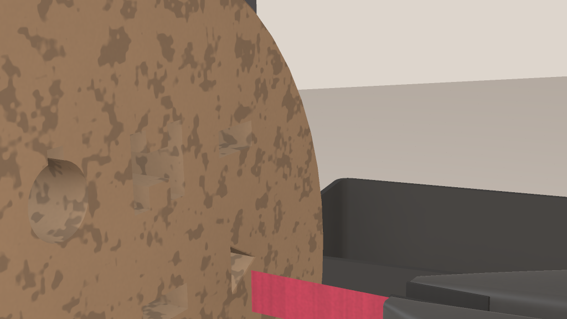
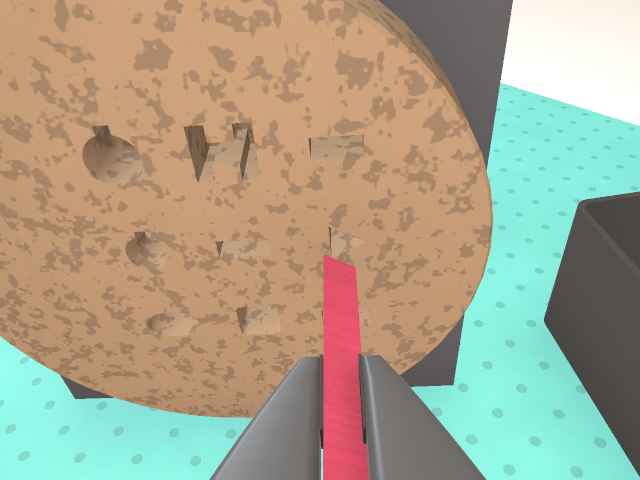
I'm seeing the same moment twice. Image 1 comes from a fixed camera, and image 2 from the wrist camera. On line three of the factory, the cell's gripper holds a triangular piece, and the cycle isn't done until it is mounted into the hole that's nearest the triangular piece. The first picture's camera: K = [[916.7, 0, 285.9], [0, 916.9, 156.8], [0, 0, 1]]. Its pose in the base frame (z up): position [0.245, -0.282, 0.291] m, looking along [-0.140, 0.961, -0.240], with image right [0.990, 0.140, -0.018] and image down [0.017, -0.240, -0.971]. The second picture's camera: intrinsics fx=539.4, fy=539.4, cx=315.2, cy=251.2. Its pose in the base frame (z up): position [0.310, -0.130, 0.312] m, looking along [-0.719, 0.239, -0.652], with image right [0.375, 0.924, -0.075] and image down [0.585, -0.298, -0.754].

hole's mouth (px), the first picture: x=239, y=265
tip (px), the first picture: x=258, y=287
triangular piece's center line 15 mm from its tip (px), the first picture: x=316, y=299
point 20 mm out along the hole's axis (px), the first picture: x=316, y=281
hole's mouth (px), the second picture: x=342, y=243
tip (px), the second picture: x=334, y=268
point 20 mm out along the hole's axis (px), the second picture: x=344, y=295
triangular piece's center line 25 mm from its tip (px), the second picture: x=336, y=340
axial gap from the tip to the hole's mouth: 6.4 mm
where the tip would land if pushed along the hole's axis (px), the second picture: x=334, y=252
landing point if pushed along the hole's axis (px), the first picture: x=234, y=282
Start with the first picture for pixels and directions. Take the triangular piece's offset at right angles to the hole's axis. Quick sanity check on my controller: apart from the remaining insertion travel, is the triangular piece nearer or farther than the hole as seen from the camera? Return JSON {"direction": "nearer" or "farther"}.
{"direction": "nearer"}
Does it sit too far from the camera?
No.
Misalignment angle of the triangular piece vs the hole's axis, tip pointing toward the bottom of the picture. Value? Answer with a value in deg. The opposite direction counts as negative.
0
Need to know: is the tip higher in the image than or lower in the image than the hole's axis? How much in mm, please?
3.8 mm lower
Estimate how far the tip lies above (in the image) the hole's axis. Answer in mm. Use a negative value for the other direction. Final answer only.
-3.8
